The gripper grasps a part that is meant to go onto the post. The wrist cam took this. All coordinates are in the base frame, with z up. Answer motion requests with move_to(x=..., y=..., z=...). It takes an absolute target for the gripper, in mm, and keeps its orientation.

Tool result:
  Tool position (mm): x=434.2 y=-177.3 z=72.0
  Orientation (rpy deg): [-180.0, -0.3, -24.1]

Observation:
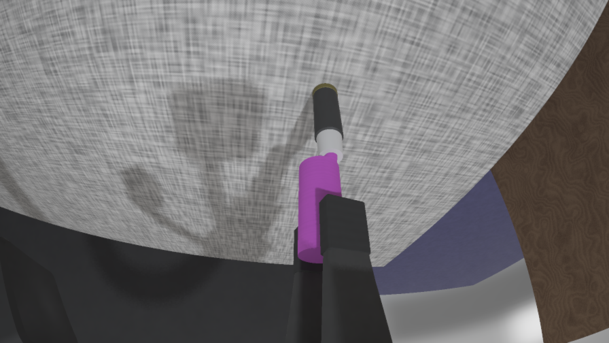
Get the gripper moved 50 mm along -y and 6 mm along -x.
move_to(x=428.2, y=-227.3, z=72.0)
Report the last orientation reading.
[-180.0, -0.3, -24.1]
